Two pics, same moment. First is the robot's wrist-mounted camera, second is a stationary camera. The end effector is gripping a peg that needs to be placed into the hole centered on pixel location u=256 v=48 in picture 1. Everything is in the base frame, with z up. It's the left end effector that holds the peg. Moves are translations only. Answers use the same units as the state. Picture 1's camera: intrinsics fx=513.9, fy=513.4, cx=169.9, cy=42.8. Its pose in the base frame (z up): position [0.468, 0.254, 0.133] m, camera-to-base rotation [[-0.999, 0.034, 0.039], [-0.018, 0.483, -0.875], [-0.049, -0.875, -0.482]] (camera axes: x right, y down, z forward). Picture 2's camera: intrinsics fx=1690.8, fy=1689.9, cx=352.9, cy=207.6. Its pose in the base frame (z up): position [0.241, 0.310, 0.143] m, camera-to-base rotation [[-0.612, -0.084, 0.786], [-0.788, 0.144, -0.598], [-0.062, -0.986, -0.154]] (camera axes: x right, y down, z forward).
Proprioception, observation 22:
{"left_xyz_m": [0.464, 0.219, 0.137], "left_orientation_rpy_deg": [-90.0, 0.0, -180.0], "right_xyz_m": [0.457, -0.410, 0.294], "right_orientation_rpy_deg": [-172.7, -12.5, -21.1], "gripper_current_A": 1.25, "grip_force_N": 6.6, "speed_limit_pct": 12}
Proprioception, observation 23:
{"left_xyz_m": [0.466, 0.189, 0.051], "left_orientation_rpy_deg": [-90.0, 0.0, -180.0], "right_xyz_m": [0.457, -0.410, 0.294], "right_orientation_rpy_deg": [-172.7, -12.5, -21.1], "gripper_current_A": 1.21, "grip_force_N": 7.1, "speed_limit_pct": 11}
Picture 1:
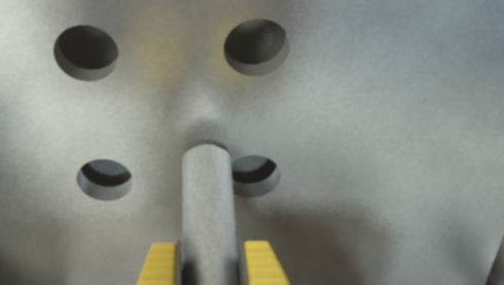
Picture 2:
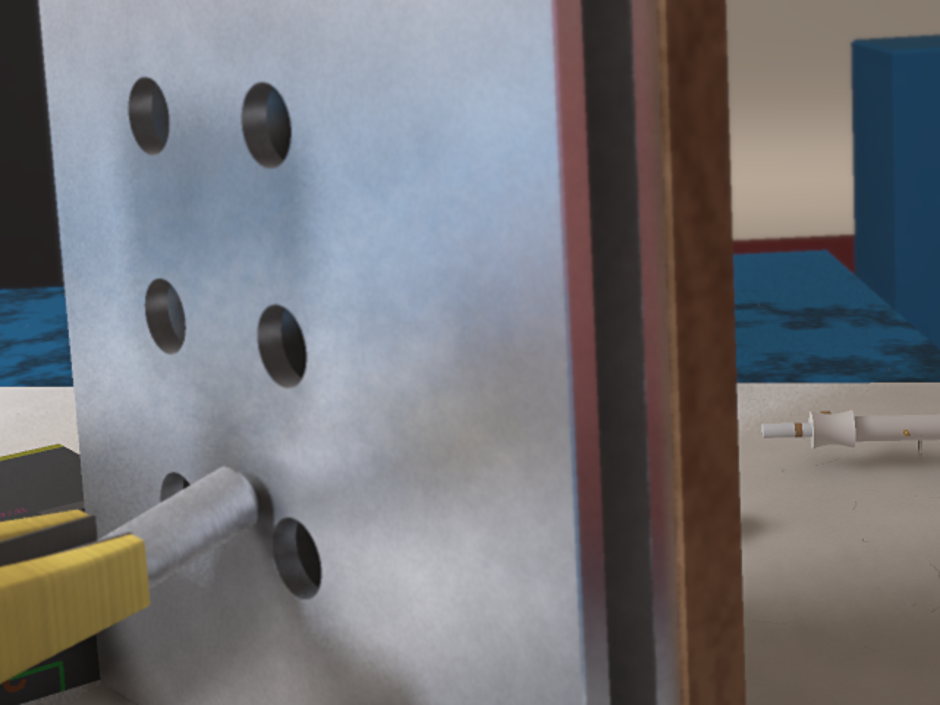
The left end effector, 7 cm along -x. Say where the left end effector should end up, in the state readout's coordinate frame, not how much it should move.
[0.396, 0.189, 0.051]
